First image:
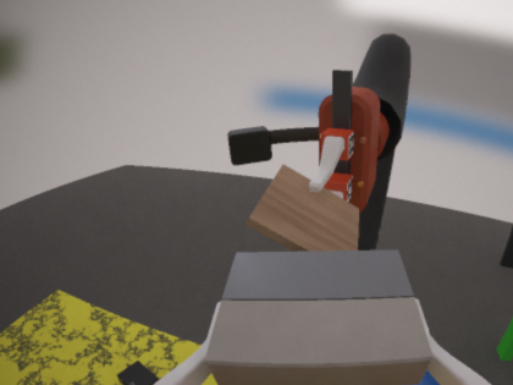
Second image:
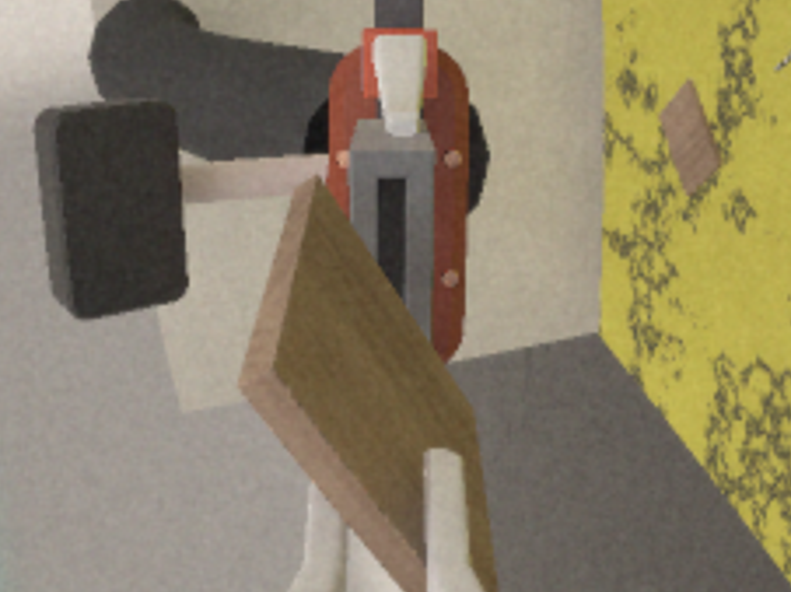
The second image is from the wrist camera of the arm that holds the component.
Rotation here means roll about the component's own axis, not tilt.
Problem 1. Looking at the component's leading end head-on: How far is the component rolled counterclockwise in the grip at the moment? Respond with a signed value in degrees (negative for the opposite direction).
-31.2

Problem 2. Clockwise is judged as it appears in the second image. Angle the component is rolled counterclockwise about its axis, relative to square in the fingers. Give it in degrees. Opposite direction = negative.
31.2

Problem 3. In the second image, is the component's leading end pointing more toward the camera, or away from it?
Away

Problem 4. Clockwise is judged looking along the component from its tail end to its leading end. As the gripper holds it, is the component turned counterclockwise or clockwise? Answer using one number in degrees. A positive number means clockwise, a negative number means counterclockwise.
-31.2

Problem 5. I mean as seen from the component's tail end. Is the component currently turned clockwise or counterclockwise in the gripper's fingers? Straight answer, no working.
Counterclockwise
